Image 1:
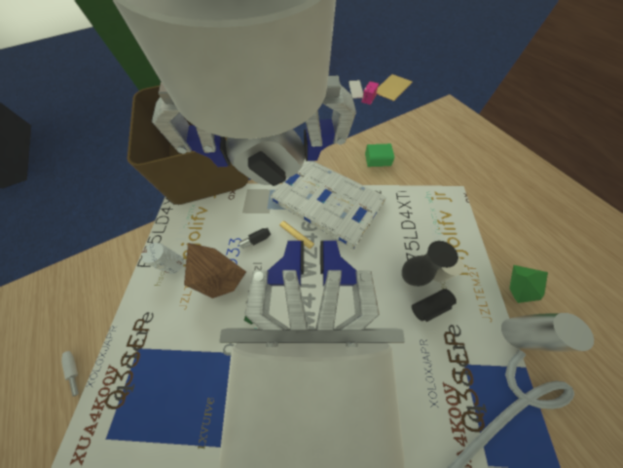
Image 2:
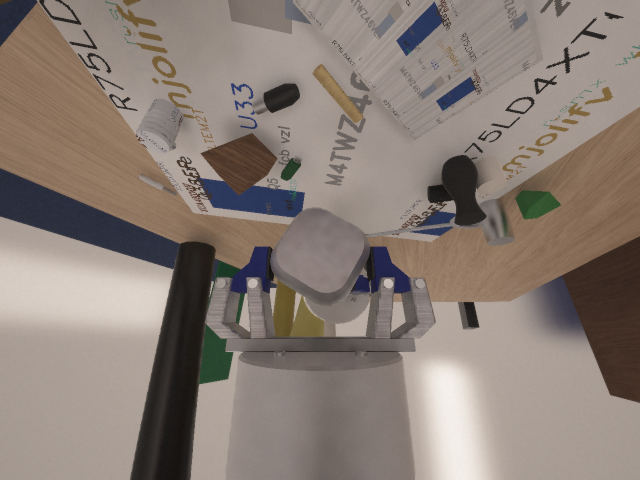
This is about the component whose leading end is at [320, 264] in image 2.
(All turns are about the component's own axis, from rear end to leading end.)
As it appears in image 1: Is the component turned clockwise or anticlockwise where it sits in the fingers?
Anticlockwise
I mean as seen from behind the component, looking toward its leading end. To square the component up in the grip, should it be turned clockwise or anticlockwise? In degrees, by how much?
Anticlockwise, 31°
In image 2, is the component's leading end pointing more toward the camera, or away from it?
Away
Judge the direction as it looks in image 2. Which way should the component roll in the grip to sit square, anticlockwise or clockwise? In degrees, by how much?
Anticlockwise, 31°
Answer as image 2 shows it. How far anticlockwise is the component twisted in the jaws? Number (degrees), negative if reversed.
-31
